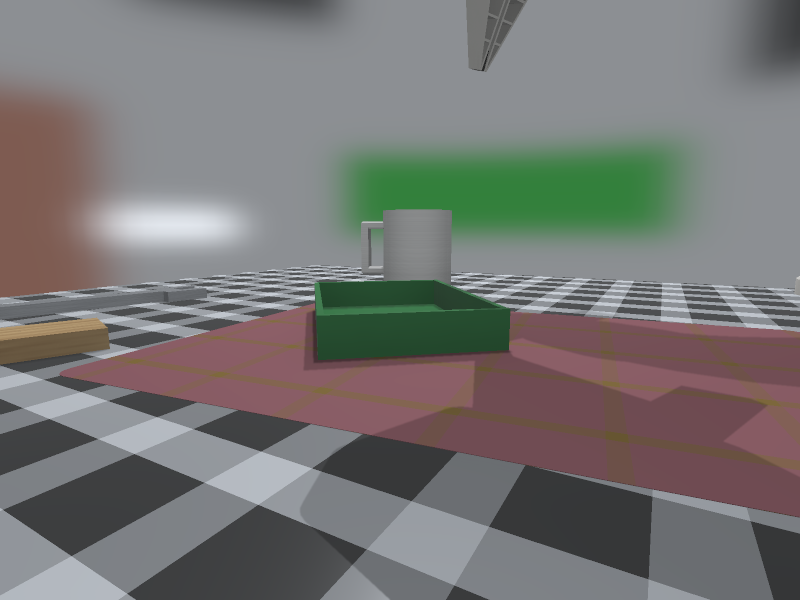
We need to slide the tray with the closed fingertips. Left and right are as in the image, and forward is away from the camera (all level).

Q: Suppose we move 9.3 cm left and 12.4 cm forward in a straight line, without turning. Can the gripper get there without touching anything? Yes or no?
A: Yes
